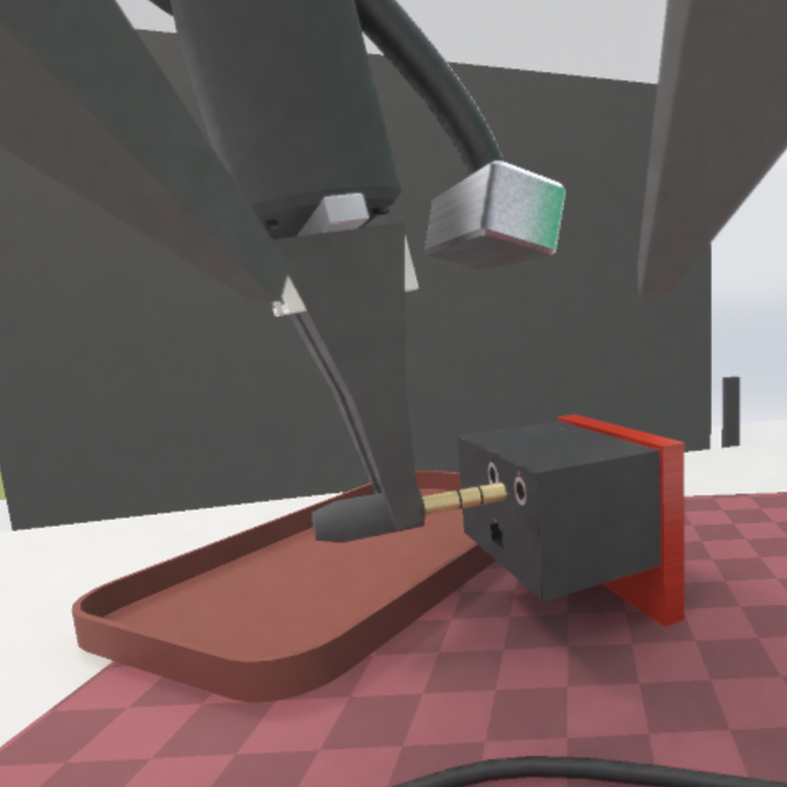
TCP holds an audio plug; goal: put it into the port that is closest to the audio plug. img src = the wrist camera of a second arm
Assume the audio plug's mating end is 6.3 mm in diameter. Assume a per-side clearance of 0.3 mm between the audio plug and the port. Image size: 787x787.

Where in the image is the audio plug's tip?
(504, 491)
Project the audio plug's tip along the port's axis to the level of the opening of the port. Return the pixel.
(516, 488)
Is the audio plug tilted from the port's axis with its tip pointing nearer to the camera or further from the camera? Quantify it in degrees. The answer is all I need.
Nearer, 1.4°
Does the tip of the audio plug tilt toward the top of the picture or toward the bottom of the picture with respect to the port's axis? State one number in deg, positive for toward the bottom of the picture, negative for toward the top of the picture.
0.4
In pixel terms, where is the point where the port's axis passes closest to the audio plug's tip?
(508, 493)
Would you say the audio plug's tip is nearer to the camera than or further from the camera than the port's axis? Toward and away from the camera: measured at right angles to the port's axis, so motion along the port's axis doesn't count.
Further
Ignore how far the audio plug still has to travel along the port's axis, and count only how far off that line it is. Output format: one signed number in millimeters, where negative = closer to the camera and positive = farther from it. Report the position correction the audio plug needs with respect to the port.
-3.0
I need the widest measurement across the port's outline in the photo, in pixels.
20 px
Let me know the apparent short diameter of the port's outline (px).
8 px
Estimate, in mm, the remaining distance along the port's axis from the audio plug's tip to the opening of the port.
4.6 mm
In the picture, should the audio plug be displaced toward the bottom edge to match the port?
Yes
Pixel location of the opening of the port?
(520, 490)
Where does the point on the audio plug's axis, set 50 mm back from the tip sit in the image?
(355, 518)
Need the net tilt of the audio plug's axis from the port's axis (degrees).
1.5°
